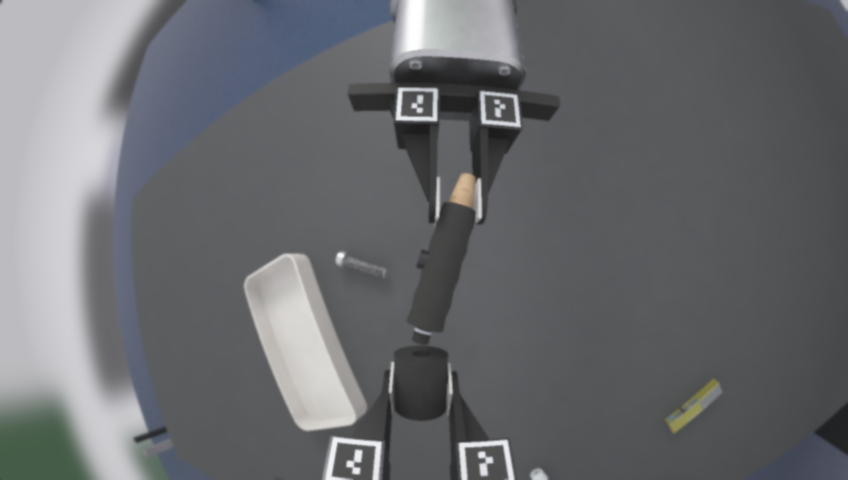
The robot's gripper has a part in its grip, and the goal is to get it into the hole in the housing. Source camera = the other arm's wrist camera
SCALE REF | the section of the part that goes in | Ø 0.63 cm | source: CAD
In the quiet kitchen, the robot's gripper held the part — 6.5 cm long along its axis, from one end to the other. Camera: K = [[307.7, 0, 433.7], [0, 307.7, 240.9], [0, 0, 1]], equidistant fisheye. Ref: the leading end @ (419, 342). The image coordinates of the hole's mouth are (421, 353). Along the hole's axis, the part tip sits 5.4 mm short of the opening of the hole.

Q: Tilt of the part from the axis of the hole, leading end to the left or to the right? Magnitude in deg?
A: Left, 15.5°

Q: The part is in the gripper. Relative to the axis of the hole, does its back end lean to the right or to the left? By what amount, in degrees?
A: Right, 15.5°

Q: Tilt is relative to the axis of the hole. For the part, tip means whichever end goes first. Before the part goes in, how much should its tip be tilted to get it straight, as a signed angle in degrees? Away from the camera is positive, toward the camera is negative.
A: +4.4°

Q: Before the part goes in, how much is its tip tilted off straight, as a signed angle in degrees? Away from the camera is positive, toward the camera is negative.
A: -4.4°
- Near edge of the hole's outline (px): (421, 356)
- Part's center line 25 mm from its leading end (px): (439, 277)
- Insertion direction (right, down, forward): [-0.02, 1.00, -0.03]
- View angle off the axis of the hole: 70.9°
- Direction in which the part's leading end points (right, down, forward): [-0.28, 0.95, -0.11]
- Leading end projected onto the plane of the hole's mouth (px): (419, 355)
